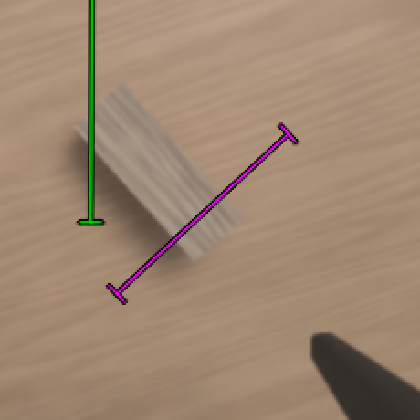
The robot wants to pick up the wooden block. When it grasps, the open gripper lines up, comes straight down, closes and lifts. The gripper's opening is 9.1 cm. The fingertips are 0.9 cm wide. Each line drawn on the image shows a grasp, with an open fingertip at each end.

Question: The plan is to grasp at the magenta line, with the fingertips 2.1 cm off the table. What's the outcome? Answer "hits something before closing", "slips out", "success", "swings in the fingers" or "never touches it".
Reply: success
